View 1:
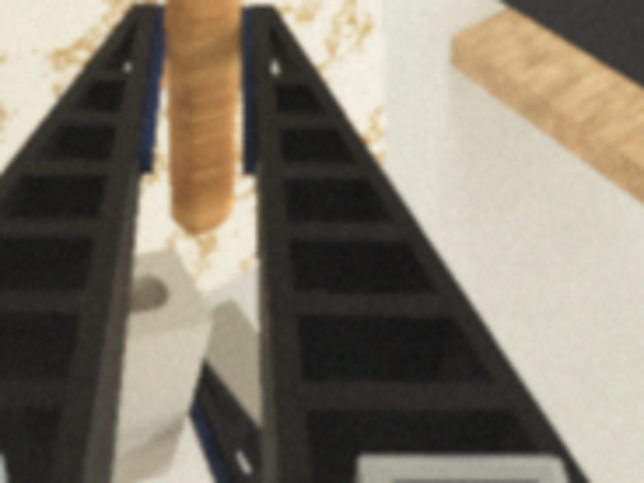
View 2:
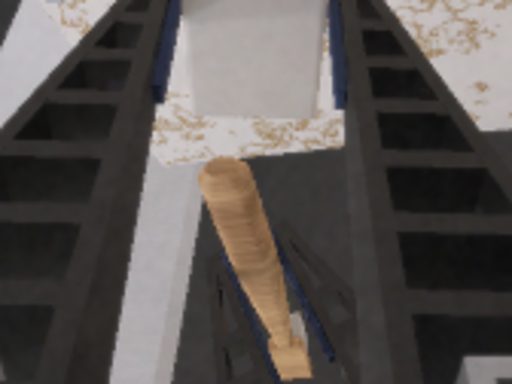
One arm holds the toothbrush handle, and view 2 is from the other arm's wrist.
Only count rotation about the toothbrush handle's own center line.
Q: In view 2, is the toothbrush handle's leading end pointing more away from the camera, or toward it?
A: Toward
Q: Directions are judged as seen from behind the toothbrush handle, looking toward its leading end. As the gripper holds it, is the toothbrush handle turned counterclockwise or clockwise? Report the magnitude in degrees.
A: Counterclockwise, 24°
